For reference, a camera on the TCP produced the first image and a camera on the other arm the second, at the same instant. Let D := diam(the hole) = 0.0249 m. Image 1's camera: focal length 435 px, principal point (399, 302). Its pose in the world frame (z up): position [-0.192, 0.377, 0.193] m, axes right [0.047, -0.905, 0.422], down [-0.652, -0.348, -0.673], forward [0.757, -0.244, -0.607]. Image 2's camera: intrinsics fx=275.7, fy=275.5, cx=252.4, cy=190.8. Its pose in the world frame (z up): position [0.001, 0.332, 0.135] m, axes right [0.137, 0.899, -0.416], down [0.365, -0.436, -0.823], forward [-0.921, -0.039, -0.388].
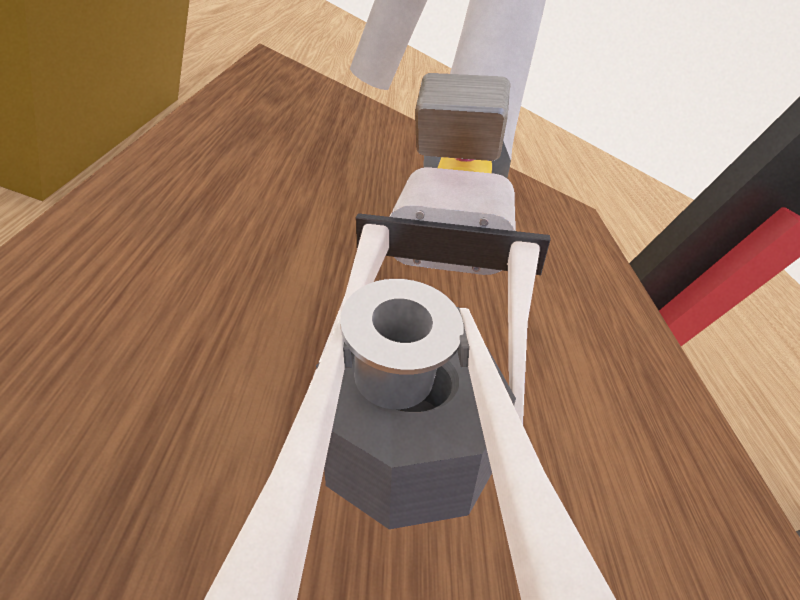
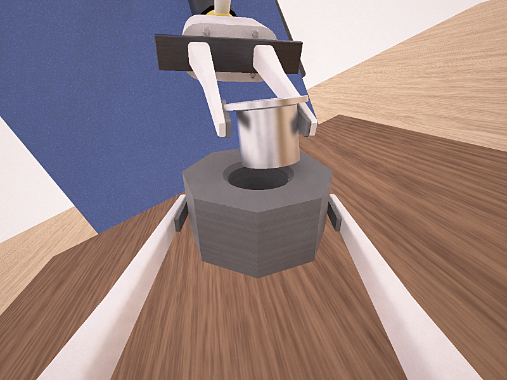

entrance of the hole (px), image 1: (412, 376)
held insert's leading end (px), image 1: (394, 374)
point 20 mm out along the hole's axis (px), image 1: (416, 325)
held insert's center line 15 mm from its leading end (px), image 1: (399, 342)
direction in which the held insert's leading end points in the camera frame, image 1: [-0.10, 0.71, 0.69]
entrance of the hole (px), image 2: (258, 173)
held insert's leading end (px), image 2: (270, 160)
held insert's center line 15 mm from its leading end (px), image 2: (267, 123)
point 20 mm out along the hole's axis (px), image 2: (258, 124)
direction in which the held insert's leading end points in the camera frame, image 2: [0.11, 0.94, 0.33]
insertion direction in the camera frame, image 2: [0.01, 0.88, 0.48]
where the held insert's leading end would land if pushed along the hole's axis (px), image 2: (270, 168)
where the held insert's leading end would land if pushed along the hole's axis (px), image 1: (393, 383)
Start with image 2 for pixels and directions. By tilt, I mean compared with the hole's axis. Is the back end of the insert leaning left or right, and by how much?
Left, 6°
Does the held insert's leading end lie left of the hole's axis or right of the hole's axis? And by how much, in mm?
5 mm right
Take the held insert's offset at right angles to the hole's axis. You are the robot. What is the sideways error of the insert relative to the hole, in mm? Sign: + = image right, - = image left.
+5 mm
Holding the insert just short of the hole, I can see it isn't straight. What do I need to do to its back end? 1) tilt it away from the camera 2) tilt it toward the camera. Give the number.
2
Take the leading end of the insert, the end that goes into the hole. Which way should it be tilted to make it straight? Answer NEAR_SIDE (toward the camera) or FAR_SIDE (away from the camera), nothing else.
FAR_SIDE
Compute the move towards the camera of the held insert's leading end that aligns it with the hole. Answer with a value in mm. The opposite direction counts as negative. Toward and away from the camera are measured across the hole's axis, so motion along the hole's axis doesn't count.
+4
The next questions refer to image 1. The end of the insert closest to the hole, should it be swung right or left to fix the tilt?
It should be swung right.
